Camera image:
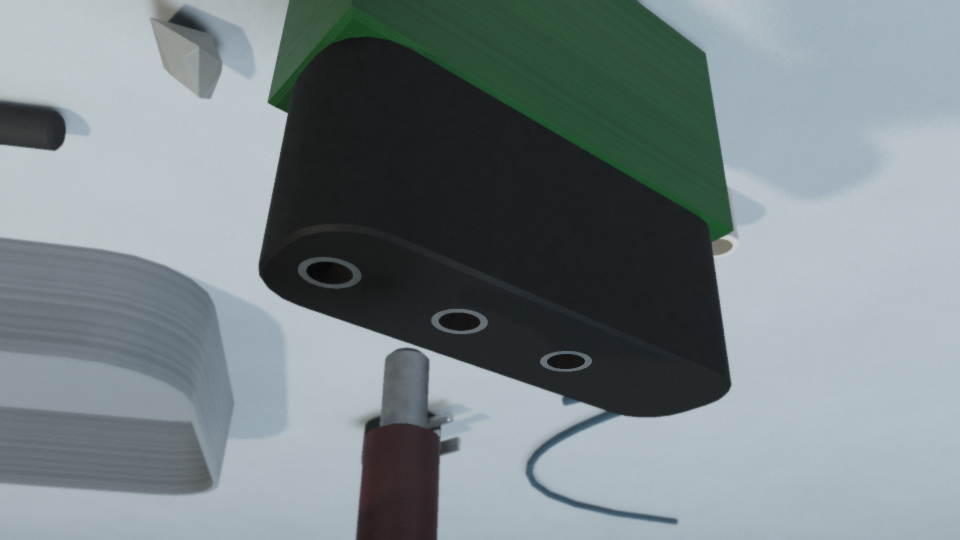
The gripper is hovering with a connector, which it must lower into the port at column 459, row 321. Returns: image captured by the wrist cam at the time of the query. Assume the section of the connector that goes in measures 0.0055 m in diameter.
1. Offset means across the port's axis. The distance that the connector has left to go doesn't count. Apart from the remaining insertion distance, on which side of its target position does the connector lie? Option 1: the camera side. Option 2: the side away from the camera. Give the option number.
1
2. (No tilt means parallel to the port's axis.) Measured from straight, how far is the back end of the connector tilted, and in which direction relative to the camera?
4°, toward the camera
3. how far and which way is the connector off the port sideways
6.6 mm left
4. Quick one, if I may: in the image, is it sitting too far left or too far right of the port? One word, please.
left
